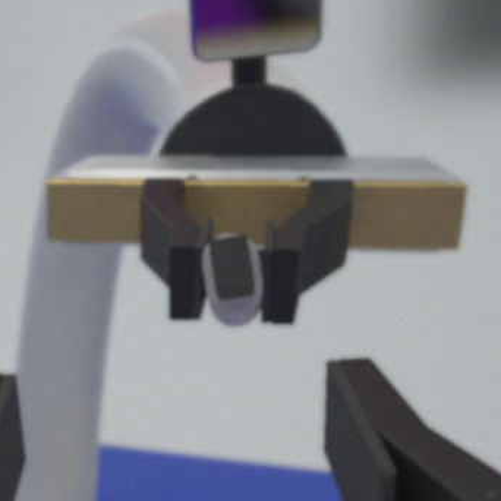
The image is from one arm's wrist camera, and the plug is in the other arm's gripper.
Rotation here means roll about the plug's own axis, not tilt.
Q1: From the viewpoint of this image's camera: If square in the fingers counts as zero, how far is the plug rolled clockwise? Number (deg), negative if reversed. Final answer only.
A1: -12
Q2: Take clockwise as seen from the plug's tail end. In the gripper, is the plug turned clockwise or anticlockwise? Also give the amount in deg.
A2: clockwise, 12 deg
